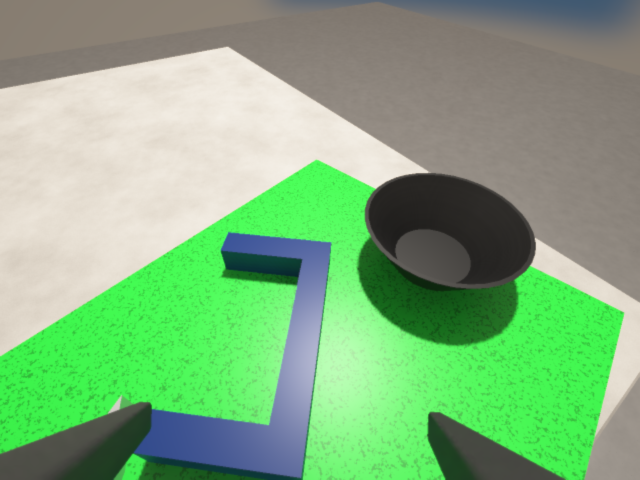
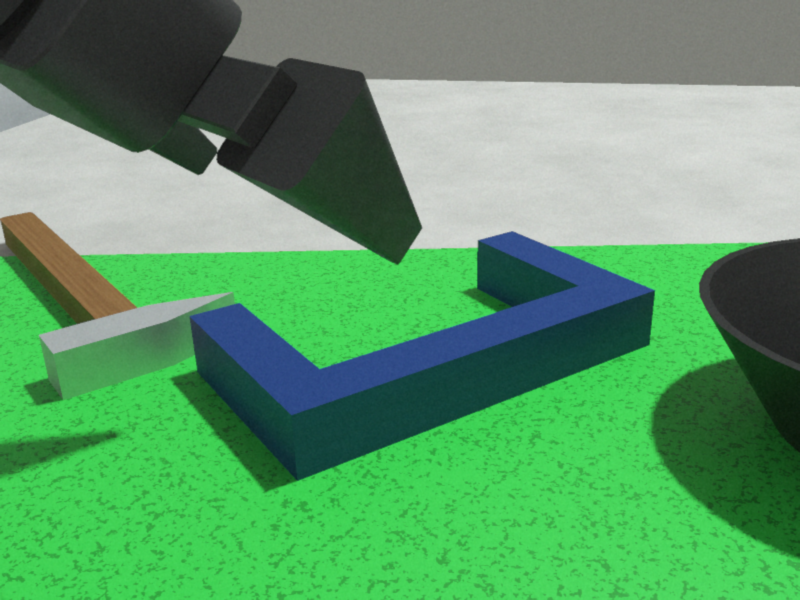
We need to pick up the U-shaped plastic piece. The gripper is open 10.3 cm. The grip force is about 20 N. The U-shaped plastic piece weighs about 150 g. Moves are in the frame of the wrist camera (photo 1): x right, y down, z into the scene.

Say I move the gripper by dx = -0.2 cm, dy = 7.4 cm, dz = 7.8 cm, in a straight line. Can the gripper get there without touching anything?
No

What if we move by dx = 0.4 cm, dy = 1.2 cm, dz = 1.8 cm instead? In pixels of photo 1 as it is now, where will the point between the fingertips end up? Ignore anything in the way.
(301, 424)

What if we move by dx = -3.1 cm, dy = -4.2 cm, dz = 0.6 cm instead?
(212, 304)

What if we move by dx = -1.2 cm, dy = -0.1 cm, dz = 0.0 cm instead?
(258, 418)

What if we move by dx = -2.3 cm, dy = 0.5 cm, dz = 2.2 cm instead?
(242, 403)
